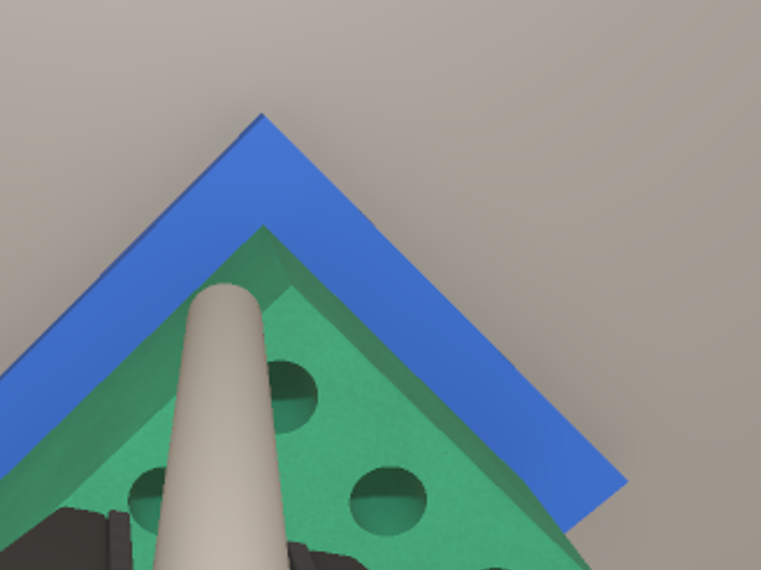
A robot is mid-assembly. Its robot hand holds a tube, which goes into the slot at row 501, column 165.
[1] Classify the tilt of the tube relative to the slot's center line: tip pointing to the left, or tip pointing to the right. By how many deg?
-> 3° right
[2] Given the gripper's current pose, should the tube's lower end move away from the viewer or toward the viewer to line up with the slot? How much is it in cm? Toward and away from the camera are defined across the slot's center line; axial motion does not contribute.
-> 3.1 cm away
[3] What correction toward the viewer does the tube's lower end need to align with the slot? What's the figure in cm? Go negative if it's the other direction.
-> -3.1
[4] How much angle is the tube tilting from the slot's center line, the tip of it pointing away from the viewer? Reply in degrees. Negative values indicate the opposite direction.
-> 1
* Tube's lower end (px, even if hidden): (224, 318)
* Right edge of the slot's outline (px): (203, 498)
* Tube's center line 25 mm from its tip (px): (223, 370)
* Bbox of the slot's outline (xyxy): [128, 466, 203, 535]
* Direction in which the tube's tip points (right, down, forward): [0.11, -0.27, 0.96]
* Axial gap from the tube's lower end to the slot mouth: 0.8 cm
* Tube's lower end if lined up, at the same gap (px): (166, 524)
